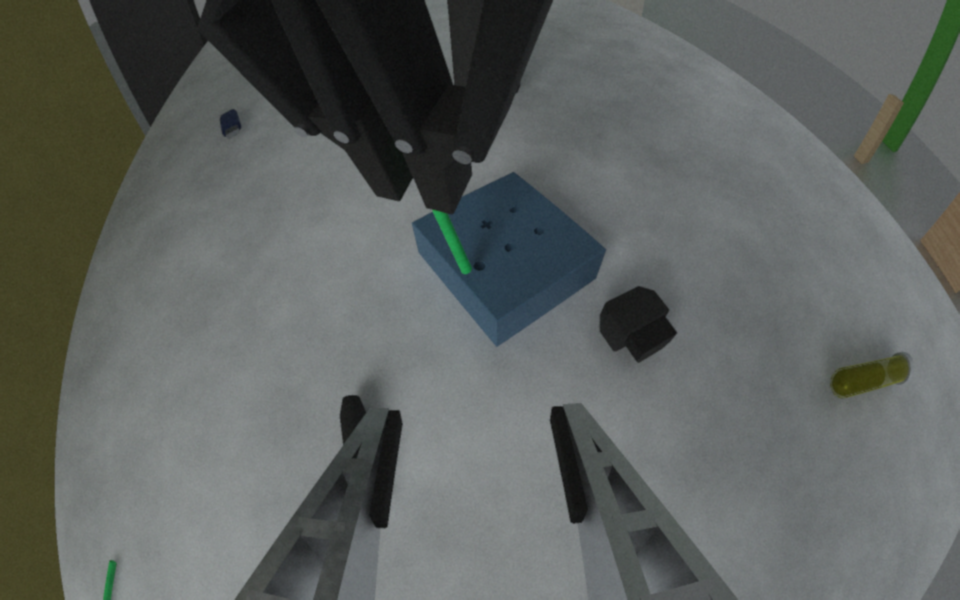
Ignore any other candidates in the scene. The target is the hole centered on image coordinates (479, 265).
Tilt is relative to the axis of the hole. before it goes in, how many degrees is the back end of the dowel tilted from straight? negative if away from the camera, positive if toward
-8°
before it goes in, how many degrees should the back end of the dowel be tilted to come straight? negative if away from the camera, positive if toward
+8°
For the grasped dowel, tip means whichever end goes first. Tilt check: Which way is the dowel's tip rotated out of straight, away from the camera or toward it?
The tip is rotated 8° toward the camera.
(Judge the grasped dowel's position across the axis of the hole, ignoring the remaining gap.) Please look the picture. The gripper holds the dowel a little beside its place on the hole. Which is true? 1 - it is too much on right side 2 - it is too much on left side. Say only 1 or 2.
2
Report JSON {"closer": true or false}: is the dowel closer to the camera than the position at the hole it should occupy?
{"closer": true}
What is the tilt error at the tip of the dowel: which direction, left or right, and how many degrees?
Right, 14°
